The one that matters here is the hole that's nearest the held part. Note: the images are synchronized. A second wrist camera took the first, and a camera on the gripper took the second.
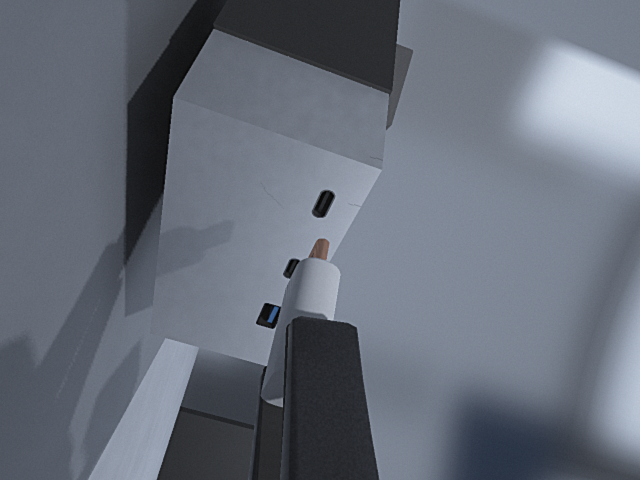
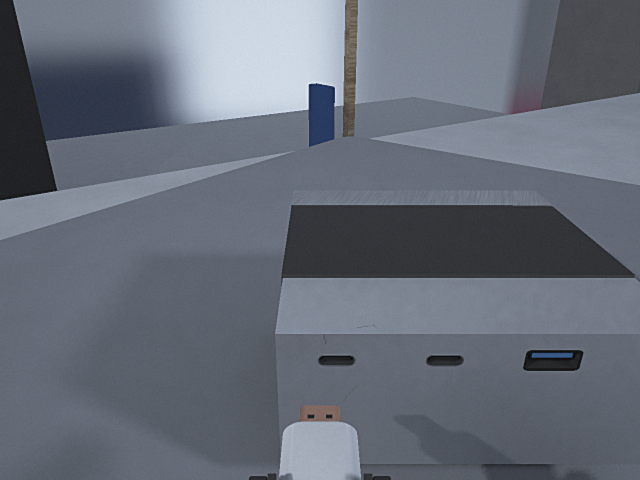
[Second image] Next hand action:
Shift the held part 3.9 mm right. Then guide it straight in.
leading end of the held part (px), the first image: (318, 250)
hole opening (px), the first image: (323, 204)
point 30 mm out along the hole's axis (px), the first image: (299, 323)
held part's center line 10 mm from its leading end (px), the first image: (309, 294)
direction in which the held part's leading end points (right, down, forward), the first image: [0.15, -0.75, 0.65]
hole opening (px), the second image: (336, 360)
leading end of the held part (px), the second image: (320, 409)
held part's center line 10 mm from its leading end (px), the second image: (320, 448)
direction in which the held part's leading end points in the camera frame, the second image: [0.00, -0.42, 0.91]
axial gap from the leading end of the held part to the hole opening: 16.0 mm
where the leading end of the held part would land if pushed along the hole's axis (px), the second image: (320, 360)
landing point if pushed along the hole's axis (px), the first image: (329, 192)
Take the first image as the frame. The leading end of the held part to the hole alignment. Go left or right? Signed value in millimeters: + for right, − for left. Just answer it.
-0.8
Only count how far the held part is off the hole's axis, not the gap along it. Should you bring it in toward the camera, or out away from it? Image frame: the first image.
Out away from it
